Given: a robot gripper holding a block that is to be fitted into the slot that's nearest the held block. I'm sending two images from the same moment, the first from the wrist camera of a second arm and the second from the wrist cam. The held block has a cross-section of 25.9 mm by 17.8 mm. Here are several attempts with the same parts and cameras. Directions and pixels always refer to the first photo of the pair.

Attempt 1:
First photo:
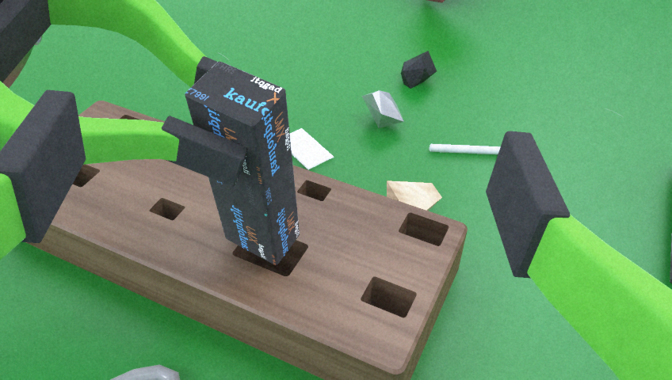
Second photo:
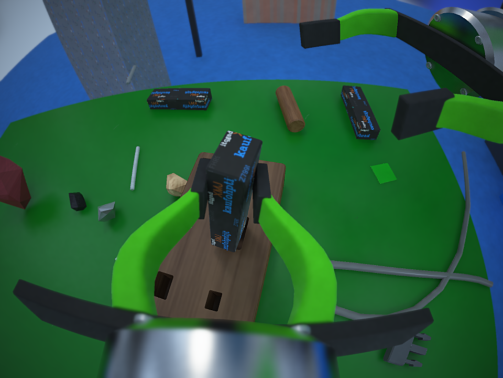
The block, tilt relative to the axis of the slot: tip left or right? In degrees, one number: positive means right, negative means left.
2

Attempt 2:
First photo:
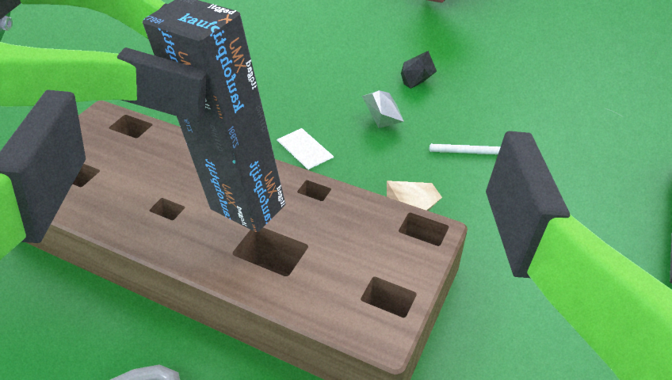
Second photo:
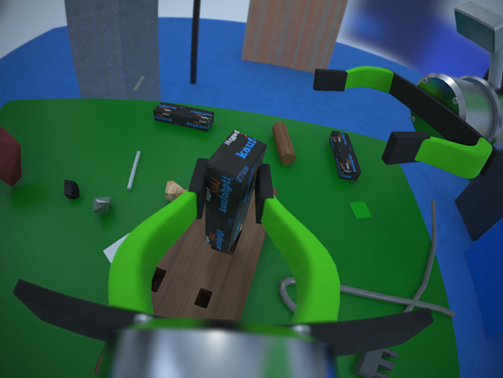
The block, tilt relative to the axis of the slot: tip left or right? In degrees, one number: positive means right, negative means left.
6

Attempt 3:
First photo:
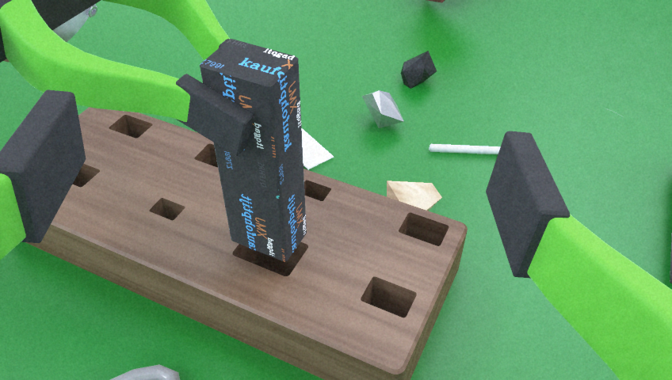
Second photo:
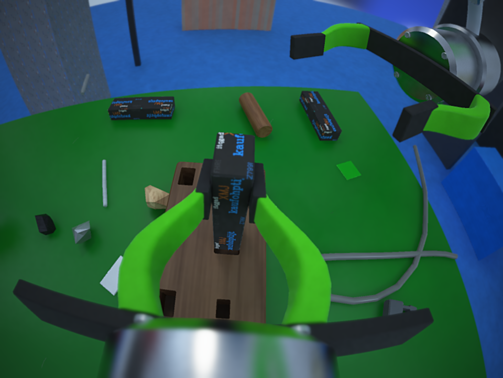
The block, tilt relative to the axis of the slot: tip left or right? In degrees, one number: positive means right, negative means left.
0

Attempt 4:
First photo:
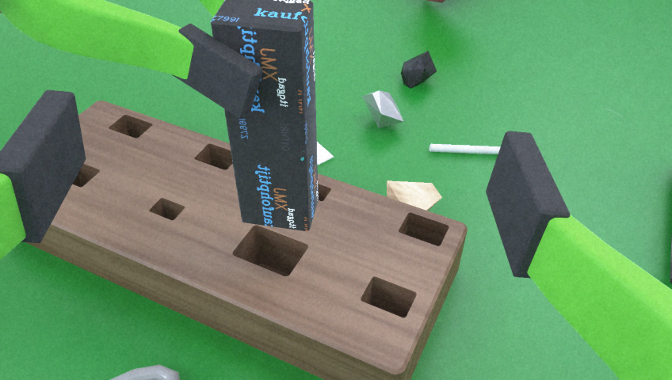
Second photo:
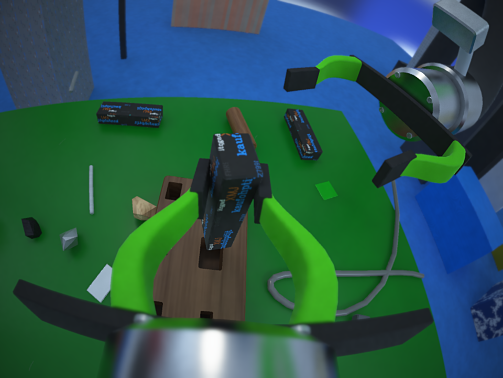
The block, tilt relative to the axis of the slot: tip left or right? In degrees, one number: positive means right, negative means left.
0

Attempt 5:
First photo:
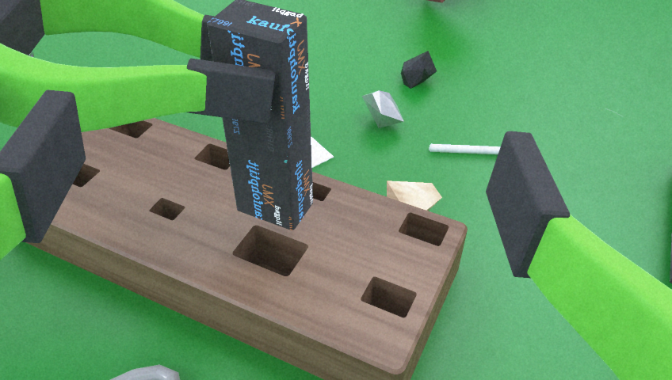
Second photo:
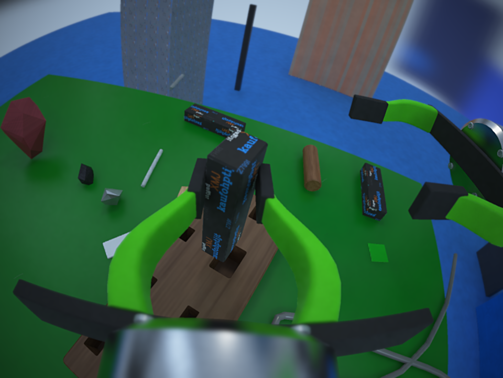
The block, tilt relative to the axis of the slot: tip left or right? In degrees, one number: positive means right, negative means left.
0

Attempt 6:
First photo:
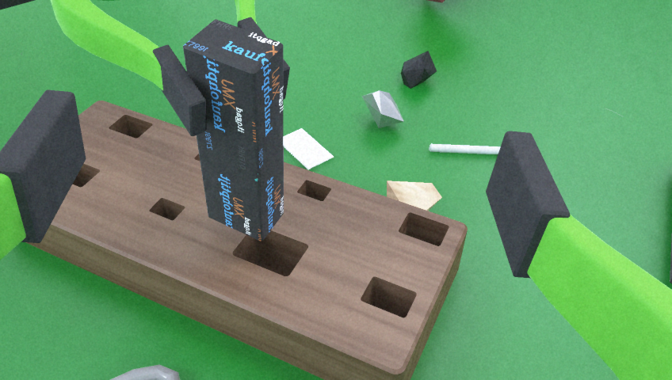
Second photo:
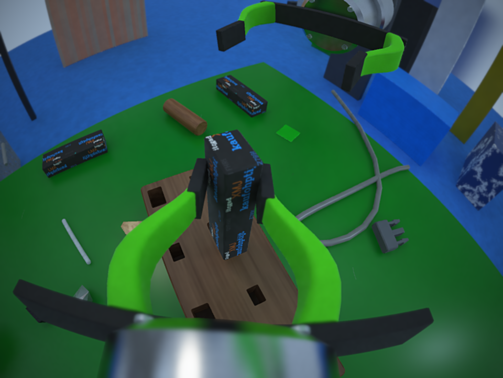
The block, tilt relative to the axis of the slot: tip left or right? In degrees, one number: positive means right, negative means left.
-3
